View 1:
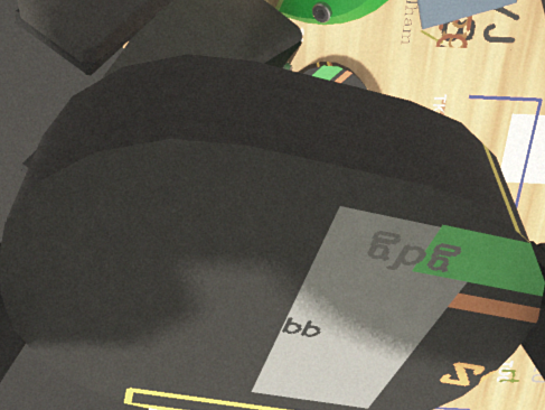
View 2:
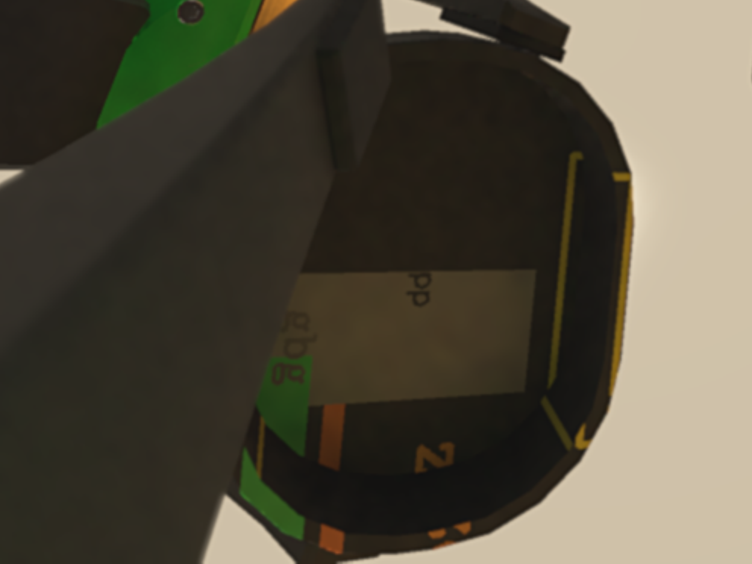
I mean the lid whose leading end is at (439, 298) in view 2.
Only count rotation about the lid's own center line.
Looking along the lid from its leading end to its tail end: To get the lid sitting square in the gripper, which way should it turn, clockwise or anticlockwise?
Clockwise
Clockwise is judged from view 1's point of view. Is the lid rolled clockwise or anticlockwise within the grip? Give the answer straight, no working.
Clockwise
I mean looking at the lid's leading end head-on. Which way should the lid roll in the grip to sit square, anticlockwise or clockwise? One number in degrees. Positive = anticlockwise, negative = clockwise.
-15
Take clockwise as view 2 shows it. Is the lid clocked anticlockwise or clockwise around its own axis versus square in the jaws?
Anticlockwise
